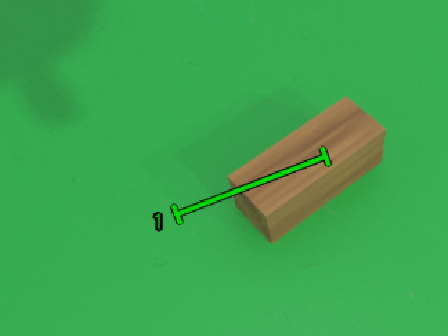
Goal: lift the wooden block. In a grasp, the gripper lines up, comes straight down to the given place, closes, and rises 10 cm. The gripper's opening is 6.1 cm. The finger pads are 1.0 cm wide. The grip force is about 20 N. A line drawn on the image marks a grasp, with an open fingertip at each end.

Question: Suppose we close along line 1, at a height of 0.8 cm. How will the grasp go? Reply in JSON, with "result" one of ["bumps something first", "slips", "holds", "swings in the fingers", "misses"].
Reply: {"result": "bumps something first"}
